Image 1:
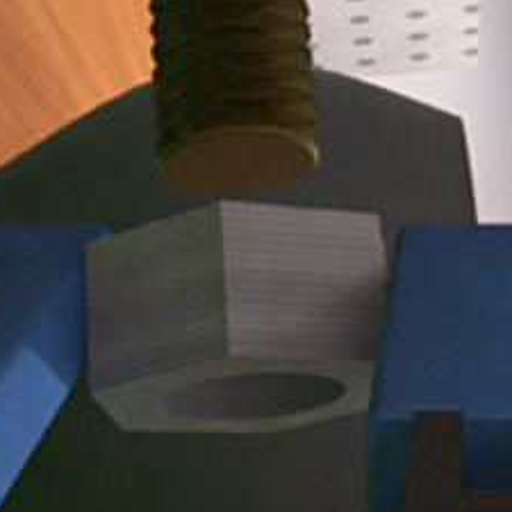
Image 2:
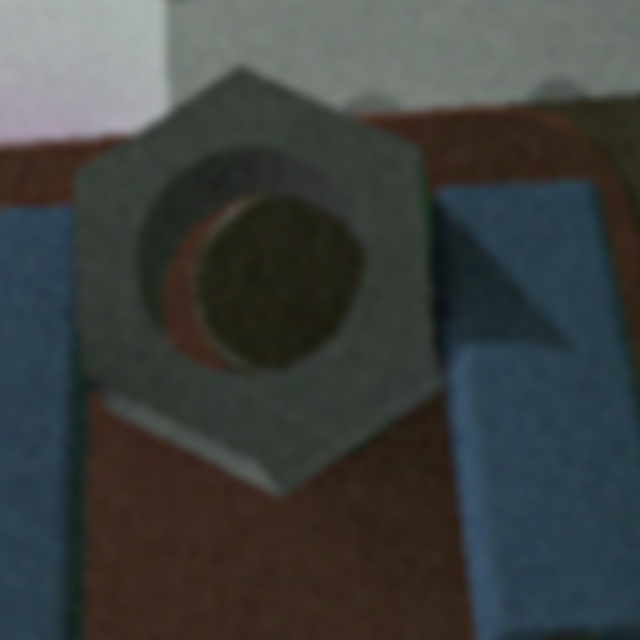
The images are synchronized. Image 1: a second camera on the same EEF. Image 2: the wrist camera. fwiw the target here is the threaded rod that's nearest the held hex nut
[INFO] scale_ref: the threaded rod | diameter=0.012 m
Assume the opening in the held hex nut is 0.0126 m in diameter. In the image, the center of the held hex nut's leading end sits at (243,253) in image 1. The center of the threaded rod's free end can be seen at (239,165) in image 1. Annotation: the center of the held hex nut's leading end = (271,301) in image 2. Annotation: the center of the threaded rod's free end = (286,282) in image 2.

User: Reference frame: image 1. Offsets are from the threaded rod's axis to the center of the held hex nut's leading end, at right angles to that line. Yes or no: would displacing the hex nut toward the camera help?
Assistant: No
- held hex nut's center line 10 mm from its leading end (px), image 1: (251,394)
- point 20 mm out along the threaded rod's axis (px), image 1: (256,438)
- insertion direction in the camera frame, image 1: [-0.11, -0.93, 0.35]
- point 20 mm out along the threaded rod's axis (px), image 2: (245,196)
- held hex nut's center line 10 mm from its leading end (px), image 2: (249,259)
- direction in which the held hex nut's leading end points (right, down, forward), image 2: [0.14, 0.40, 0.90]
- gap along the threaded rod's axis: 8 mm
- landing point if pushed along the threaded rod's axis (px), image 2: (286,330)
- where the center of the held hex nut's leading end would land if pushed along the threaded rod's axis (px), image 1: (236,150)
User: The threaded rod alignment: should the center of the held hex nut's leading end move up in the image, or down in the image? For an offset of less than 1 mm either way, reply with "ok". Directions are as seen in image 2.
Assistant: up
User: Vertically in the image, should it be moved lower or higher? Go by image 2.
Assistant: Higher
